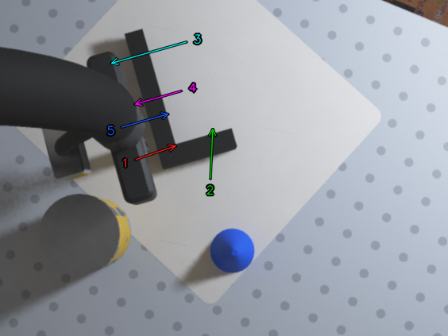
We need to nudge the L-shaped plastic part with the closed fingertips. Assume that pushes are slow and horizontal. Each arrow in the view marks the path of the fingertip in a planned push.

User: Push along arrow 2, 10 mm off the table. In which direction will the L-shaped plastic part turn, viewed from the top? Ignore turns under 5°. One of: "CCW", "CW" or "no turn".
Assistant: CCW
